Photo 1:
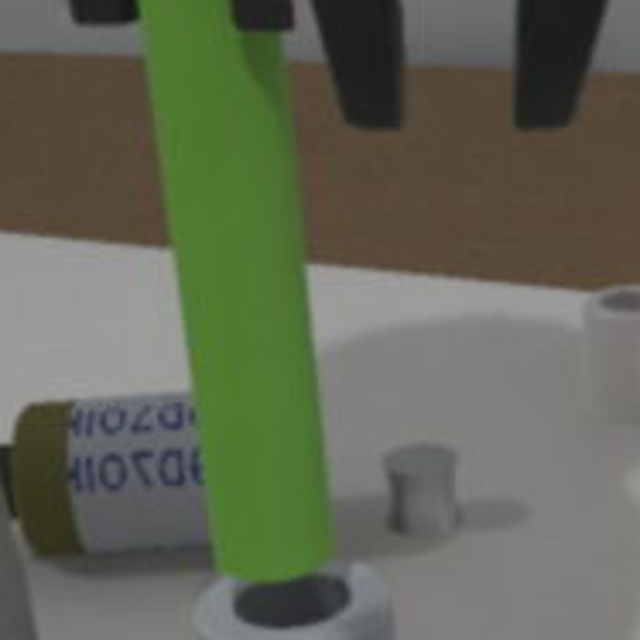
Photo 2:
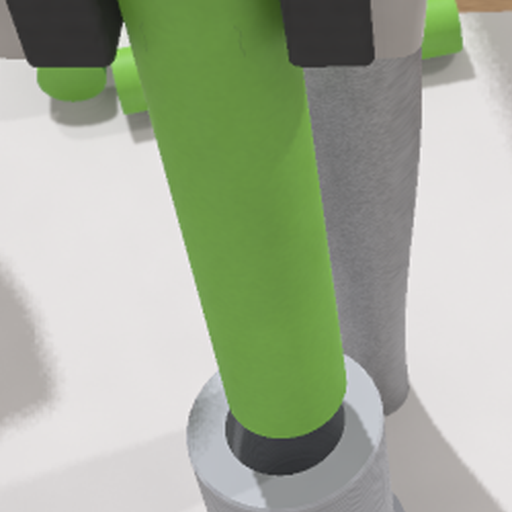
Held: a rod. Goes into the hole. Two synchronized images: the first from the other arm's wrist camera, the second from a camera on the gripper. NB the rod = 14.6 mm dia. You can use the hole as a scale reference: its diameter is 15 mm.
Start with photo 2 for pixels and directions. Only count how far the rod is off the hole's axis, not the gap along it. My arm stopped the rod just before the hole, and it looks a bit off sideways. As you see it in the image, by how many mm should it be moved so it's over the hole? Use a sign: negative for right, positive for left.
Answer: +1 mm

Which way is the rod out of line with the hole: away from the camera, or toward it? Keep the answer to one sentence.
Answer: It is out of line away from the camera.
